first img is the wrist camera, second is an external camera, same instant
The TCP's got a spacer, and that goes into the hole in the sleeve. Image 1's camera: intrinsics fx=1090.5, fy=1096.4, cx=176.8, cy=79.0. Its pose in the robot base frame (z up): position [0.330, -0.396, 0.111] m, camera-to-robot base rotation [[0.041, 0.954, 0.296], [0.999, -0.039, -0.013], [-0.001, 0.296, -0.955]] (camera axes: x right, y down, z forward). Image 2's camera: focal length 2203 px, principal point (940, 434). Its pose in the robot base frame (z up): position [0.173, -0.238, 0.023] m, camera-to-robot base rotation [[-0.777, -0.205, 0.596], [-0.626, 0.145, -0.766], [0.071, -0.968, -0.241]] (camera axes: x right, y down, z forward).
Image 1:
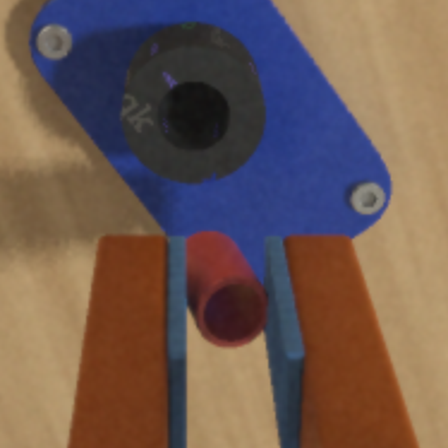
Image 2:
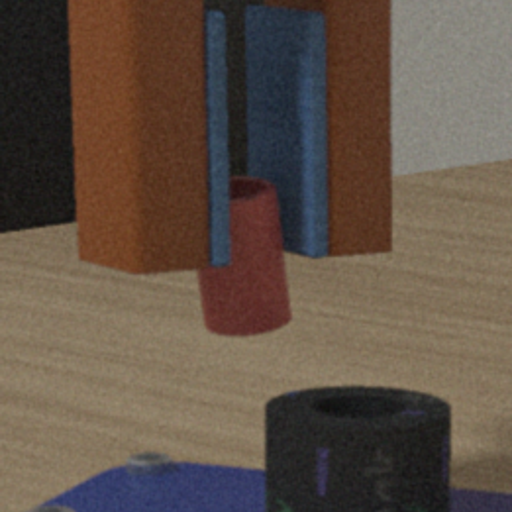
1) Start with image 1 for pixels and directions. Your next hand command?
Swing the spacer's tail end 11° to the left and 4° away from the viewer, pivoting on its tip. Move the spacer 0.9 mm to the left and 20.7 mm toward the viewer. Then slide it straight in.
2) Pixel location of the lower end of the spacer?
(206, 264)
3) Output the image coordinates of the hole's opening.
(193, 116)
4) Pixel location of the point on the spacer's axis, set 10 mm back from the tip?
(222, 291)
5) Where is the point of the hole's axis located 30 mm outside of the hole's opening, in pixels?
(197, 197)
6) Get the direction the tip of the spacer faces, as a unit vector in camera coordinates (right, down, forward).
[-0.19, -0.22, 0.96]
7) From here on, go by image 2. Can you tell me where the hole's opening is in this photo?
(359, 406)
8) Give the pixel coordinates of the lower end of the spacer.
(248, 320)
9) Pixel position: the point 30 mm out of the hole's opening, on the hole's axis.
(361, 154)
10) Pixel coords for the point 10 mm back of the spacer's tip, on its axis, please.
(237, 244)
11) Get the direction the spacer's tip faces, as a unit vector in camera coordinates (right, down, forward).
[0.00, 0.91, 0.42]
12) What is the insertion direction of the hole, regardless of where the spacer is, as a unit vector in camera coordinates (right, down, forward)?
[-0.07, 0.97, 0.24]
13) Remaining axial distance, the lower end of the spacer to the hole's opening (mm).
6.9 mm
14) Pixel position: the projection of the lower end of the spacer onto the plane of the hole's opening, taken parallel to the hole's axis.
(248, 374)
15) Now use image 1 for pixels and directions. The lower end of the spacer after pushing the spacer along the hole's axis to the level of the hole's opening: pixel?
(205, 243)
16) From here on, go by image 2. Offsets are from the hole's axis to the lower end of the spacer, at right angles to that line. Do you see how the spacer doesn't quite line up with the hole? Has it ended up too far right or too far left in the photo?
It's ended up too far left.
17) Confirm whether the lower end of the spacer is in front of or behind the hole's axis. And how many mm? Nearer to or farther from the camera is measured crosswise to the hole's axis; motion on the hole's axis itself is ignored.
behind, 16.2 mm
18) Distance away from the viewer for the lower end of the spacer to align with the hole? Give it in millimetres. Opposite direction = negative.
-16.2
